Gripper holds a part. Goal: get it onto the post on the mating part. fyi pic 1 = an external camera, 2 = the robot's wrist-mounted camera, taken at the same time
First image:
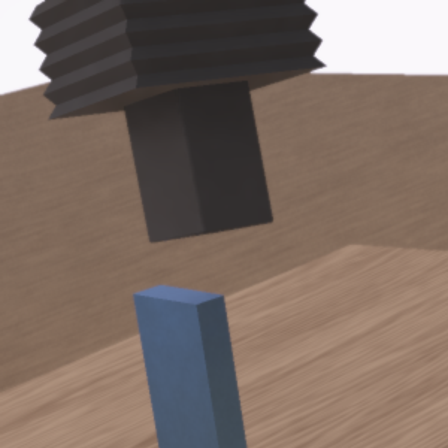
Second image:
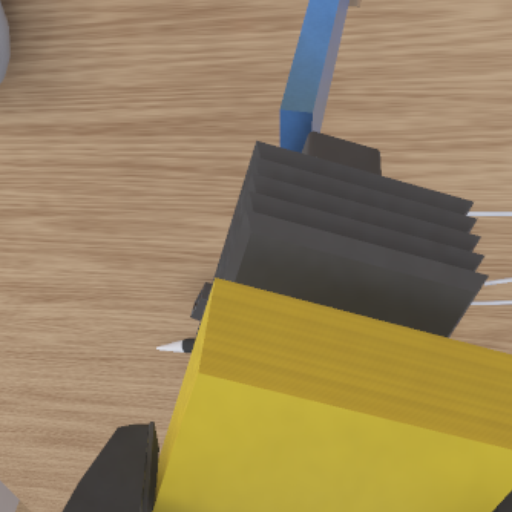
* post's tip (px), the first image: [178, 294]
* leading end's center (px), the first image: [210, 233]
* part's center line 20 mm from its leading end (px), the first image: [187, 107]
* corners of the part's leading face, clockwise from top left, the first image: [147, 243], [202, 233], [275, 222], [218, 232]
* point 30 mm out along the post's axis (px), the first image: [147, 107]
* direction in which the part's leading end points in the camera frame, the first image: [0.16, 0.98, 0.13]
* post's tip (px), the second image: [295, 146]
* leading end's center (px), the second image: [323, 194]
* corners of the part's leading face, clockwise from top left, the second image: [309, 129], [382, 149], [336, 252], [271, 234]
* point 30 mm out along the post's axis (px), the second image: [263, 274]
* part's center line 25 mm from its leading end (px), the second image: [320, 287]
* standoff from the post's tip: 8.7 mm
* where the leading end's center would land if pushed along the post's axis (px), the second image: [330, 160]
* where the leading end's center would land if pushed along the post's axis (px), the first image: [218, 285]
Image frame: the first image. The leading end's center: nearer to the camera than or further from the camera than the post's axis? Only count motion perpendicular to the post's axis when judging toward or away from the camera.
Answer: further
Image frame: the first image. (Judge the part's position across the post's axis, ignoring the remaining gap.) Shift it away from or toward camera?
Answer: Toward
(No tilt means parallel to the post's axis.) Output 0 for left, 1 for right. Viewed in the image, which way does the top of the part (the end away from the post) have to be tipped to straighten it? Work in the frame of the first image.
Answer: 1
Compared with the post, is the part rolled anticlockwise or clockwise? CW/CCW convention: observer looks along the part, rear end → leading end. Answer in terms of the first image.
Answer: clockwise
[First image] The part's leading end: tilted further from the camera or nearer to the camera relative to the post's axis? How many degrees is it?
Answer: 13° nearer
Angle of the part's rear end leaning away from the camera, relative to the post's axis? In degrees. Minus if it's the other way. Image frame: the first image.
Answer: 13
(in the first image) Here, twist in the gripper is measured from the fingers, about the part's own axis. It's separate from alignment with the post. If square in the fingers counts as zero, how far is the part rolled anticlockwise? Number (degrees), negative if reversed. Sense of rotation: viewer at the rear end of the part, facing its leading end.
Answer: -16
